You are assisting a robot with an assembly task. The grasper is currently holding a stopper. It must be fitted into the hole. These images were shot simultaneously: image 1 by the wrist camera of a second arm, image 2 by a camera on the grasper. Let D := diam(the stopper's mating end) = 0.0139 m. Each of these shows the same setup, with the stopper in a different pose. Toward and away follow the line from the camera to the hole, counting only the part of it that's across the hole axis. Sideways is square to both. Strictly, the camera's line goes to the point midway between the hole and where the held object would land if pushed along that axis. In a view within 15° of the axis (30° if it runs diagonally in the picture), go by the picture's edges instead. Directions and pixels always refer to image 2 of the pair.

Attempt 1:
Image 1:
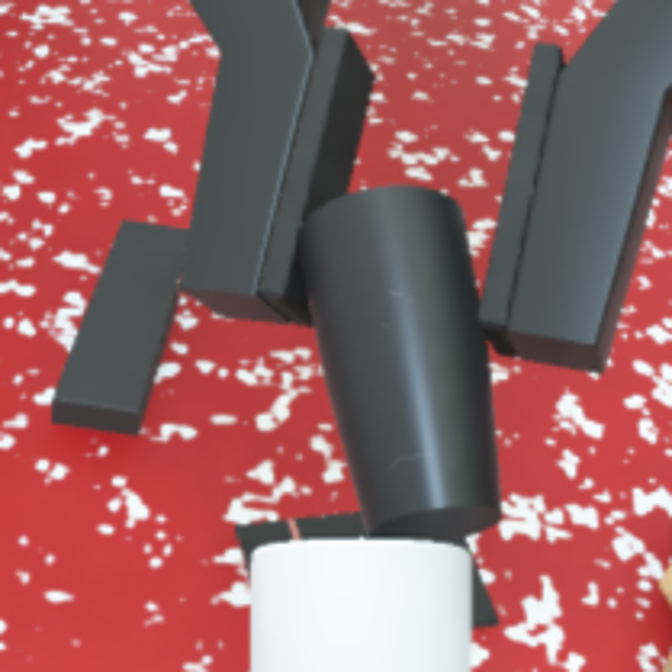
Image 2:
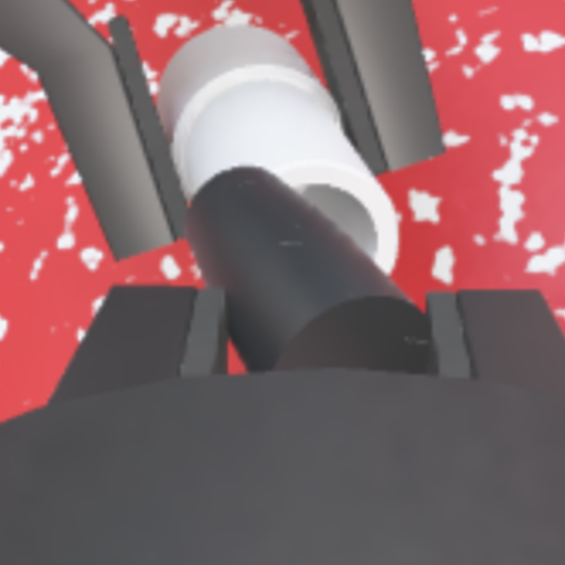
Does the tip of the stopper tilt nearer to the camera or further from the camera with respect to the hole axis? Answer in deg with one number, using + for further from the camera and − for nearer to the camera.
-10
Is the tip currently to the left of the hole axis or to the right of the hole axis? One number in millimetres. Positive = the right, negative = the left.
-5.1
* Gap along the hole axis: 1.3 mm

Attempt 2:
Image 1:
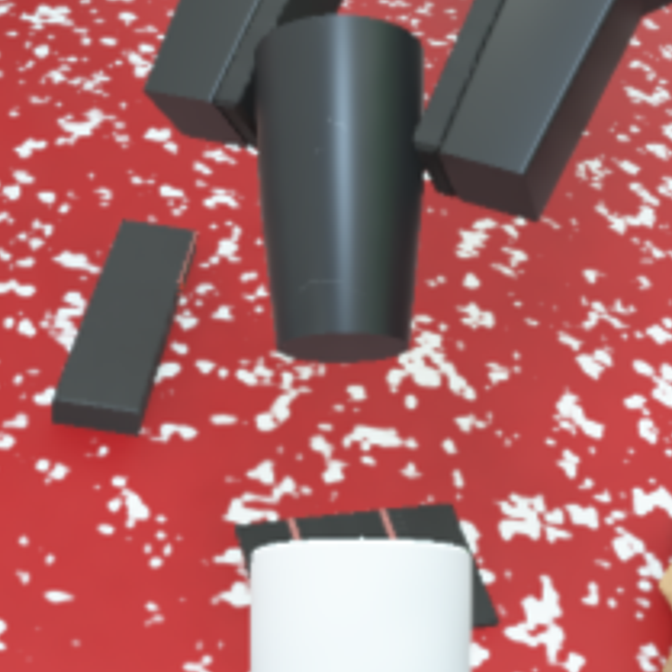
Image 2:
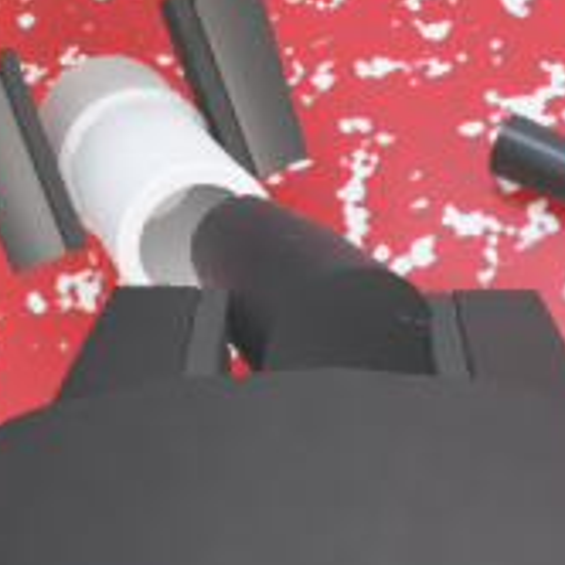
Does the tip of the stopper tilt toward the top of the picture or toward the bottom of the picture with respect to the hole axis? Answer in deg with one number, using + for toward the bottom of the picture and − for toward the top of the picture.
3
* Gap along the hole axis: 16.4 mm

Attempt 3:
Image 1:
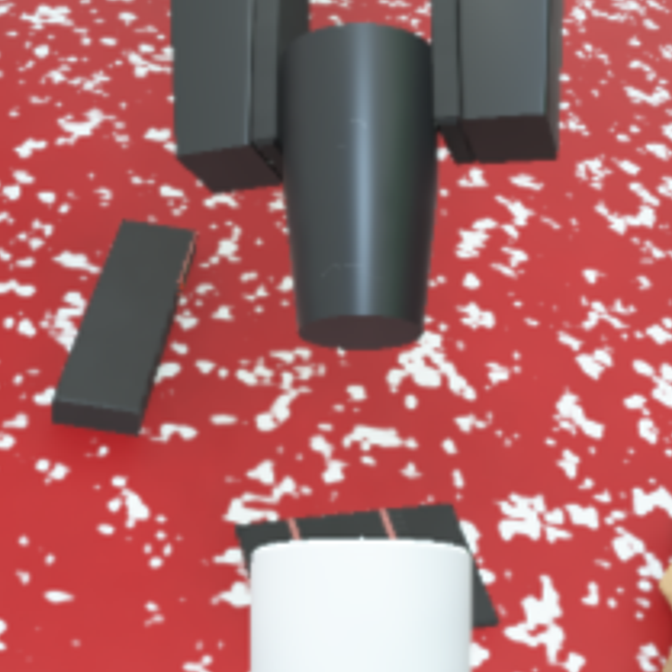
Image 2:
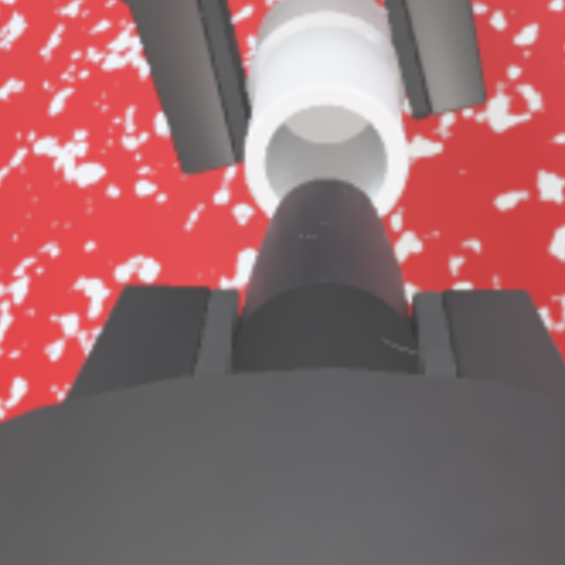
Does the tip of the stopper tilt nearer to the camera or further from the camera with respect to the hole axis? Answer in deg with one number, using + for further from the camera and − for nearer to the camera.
0
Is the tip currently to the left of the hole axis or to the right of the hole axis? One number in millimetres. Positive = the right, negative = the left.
0.0
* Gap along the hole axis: 19.4 mm

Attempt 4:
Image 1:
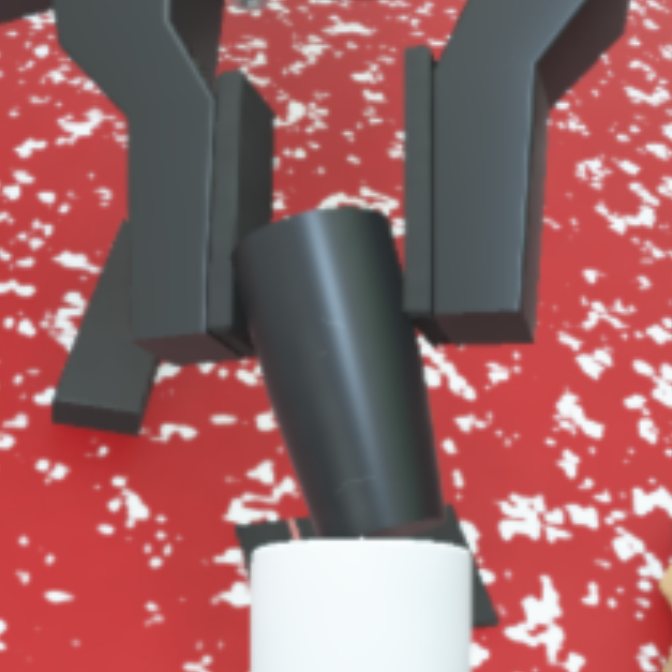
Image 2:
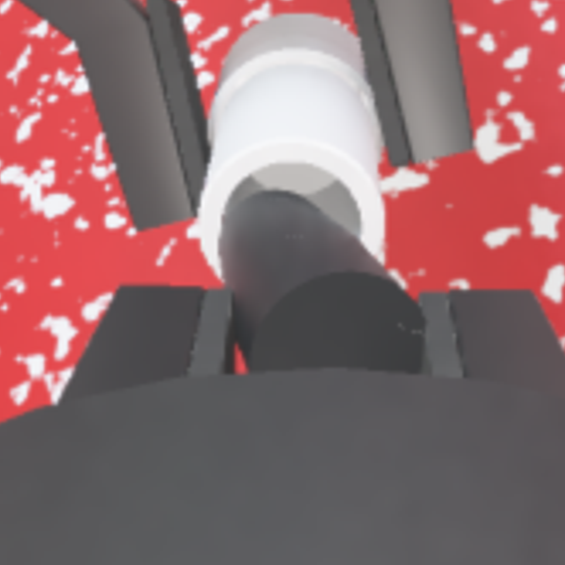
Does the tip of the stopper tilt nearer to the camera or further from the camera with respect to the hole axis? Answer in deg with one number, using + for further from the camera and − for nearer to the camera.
4
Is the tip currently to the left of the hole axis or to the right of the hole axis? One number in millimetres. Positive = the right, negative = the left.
-1.8
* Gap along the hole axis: 1.4 mm

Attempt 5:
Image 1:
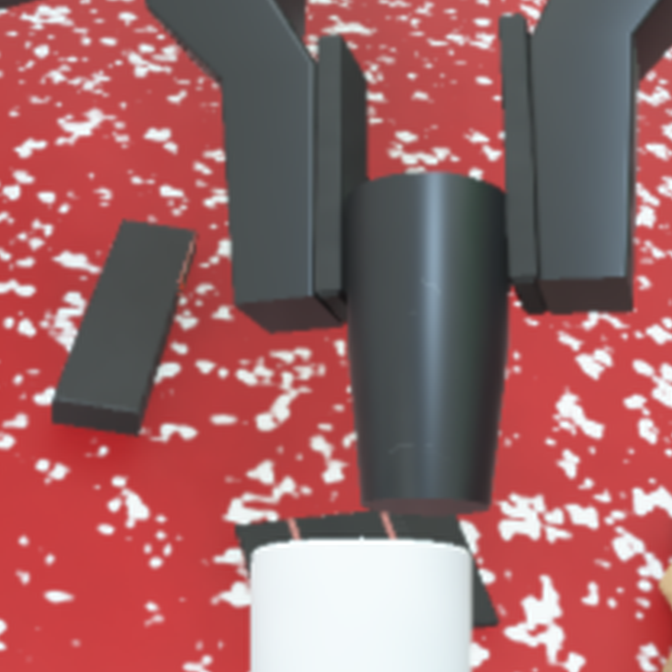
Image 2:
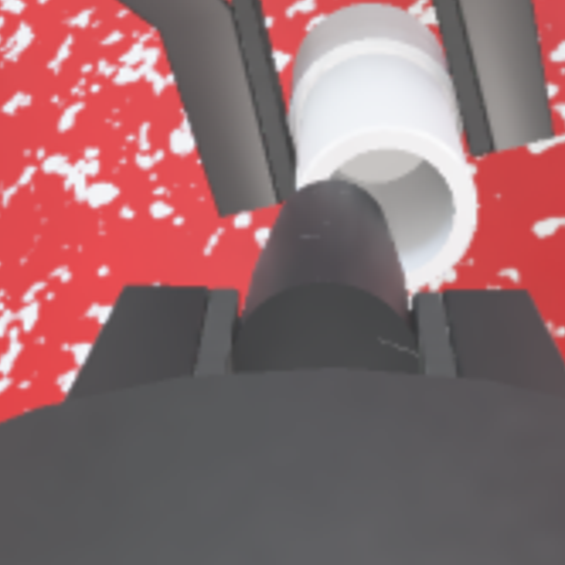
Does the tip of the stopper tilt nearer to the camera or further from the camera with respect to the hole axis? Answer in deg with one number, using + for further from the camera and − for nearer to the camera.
0
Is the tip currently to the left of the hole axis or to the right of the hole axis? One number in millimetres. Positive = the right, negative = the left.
-5.6
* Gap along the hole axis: 3.7 mm
